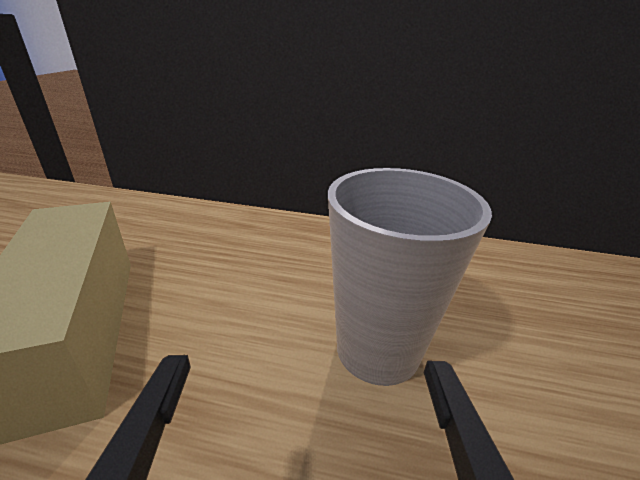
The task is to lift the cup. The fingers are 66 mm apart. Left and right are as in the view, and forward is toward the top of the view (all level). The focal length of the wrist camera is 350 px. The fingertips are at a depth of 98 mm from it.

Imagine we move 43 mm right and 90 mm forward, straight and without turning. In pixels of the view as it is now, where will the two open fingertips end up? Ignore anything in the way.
(334, 212) and (465, 216)

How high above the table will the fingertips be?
90 mm

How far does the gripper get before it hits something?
About 57 mm

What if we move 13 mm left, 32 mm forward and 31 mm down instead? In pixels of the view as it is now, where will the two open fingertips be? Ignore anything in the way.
(193, 343) and (356, 347)

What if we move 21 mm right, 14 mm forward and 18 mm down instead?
(273, 363) and (466, 367)

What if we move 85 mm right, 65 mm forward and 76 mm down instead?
(403, 356) and (520, 359)
